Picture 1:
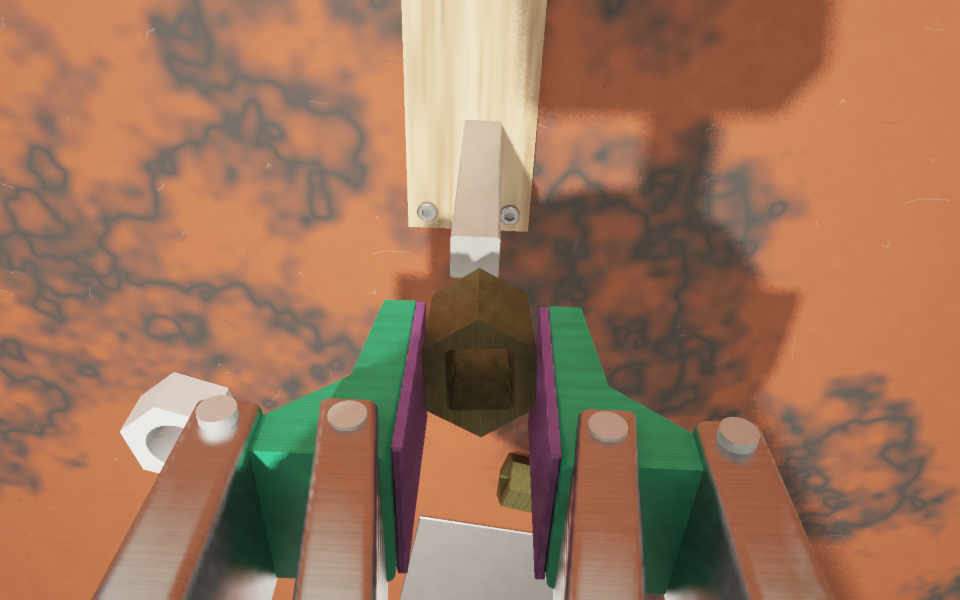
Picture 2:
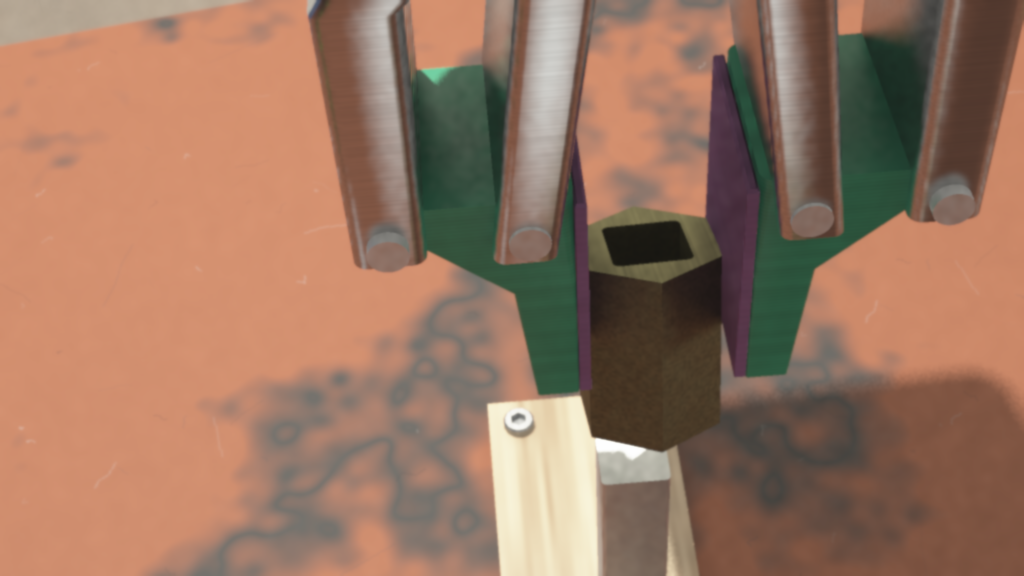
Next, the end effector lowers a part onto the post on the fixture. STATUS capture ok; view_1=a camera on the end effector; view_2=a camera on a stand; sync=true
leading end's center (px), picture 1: x=480, y=318
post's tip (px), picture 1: x=474, y=257
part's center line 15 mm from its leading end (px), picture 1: x=480, y=352
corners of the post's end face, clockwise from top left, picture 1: x=450, y=235, x=500, y=237, x=498, y=279, x=450, y=277
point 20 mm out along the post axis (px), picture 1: x=470, y=320
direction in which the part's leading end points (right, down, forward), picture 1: [0.01, -0.34, 0.94]
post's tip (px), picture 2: x=632, y=454
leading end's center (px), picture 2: x=648, y=410
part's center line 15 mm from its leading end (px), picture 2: x=647, y=312
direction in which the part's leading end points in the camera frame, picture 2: [0.05, 0.85, 0.52]
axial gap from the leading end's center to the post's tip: 14 mm
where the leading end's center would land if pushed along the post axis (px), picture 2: x=647, y=475
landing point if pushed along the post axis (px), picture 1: x=482, y=274
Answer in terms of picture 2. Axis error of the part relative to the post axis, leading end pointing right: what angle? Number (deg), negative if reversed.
1
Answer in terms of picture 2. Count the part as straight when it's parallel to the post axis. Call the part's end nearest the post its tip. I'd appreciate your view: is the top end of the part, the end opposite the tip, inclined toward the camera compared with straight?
No
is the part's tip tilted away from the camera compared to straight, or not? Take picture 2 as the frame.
no
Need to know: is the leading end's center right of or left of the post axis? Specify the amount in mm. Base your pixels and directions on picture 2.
2 mm right
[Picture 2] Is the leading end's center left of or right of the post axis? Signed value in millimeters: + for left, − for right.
-2
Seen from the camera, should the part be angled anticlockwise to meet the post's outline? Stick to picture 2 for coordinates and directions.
No
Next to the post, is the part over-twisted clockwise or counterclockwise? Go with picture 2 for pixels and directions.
counterclockwise
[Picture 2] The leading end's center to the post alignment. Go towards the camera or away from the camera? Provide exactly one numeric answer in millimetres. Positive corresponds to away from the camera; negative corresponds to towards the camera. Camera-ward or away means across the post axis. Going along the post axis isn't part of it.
3
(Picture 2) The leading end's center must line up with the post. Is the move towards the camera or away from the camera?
away
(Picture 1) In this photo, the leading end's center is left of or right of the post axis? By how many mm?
2 mm right
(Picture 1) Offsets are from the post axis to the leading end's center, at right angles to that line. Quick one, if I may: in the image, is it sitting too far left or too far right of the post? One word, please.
right
